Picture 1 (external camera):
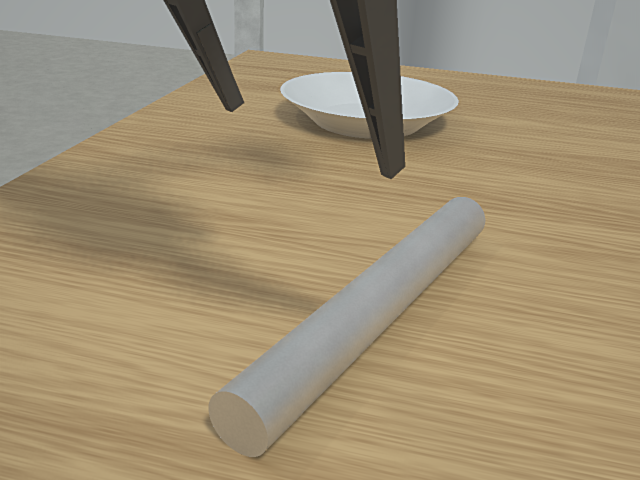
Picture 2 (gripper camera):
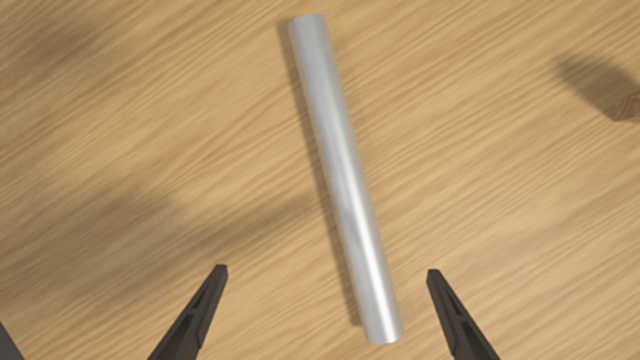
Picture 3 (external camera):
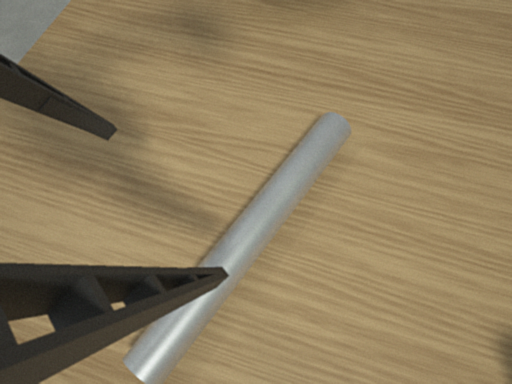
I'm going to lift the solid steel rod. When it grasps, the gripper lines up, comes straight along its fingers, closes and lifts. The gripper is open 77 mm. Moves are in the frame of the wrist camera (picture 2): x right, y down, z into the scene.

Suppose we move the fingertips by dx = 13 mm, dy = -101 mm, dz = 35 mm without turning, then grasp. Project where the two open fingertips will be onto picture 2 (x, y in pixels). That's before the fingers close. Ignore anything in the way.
(272, 45) and (431, 47)

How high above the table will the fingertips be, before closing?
49 mm

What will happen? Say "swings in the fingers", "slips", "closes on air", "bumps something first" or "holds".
closes on air
